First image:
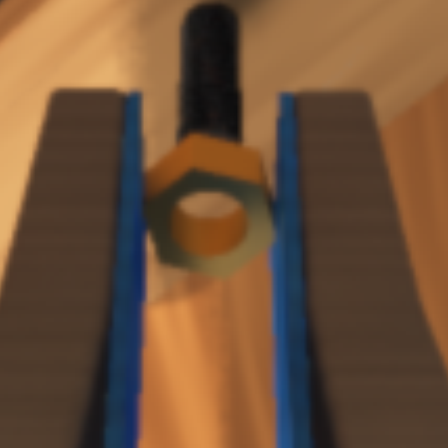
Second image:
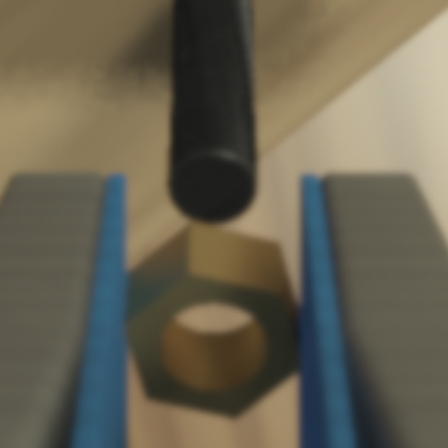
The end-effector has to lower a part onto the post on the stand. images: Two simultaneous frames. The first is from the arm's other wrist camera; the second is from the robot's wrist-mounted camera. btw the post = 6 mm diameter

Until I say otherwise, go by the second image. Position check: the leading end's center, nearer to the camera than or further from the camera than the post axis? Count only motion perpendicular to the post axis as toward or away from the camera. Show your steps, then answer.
The second image: leading end at [213, 290], post at [212, 190]
The first image: leading end at [209, 187], post at [209, 156]
Let g be the gap along the axis, d the offset away from the second image's camera, and s the offset to the right in the second image
s ≈ 0.0 mm
In the second image it looks 5.9 mm out along the axis: 0.59 g + 0.81 d = 5.9
In the first image it looks 2.5 mm out along the axis: 0.55 g - 0.83 d = 2.5
Solving: g = 7.4 mm, d = 1.9 mm
Answer: Further
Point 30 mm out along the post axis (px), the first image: [208, 400]
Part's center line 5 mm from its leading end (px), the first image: [209, 223]
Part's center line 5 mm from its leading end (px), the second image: [213, 346]
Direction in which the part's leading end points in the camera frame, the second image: [0.00, -0.41, 0.91]
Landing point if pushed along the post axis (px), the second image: [213, 215]
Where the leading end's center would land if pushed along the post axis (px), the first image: [209, 137]
